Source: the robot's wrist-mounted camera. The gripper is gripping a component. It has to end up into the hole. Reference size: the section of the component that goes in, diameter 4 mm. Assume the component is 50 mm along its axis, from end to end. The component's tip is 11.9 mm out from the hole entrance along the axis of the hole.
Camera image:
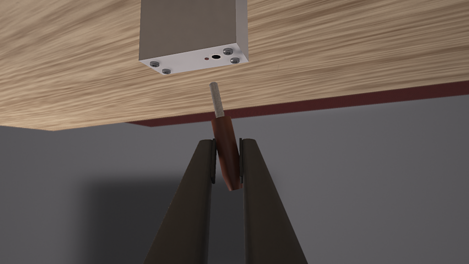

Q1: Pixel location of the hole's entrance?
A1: x=216, y=56
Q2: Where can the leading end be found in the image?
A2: x=213, y=83
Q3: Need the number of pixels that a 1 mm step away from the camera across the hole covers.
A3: 0.9
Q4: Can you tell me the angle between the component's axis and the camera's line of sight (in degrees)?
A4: 68
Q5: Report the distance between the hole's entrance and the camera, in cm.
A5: 11.7 cm
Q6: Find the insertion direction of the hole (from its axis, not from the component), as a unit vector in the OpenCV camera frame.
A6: [-0.01, -0.99, 0.13]
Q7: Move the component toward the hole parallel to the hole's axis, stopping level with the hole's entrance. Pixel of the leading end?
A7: x=212, y=59
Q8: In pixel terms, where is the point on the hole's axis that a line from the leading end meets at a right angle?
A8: x=216, y=81
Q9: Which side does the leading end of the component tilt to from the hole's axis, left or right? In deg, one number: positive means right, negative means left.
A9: -11
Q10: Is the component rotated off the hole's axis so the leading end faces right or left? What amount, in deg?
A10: 11° left
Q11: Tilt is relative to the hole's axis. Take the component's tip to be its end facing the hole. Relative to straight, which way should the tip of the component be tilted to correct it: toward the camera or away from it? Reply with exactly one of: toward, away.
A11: toward
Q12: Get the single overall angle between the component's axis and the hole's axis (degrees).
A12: 12
